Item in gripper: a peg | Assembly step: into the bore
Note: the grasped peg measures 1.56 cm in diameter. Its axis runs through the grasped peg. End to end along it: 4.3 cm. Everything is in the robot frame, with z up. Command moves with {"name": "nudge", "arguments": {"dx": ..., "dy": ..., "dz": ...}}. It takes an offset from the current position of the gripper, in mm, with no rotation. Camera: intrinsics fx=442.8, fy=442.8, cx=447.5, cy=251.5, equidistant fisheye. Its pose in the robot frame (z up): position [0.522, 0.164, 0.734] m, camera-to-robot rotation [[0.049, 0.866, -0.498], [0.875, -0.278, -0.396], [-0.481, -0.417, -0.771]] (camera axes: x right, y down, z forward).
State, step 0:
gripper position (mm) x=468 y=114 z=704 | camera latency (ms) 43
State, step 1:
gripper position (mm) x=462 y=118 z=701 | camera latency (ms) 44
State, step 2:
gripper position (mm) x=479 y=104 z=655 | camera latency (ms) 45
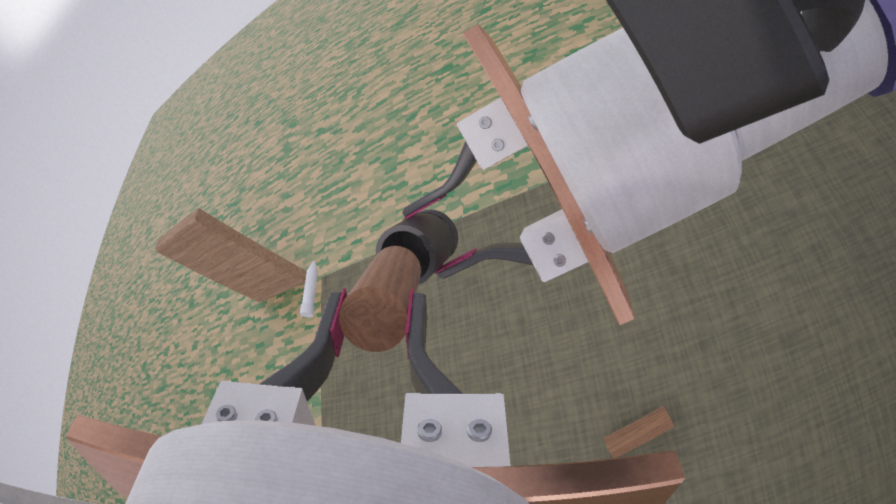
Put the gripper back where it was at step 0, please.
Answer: {"name": "nudge", "arguments": {"dx": -11, "dy": 10, "dz": 49}}
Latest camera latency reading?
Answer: 45 ms
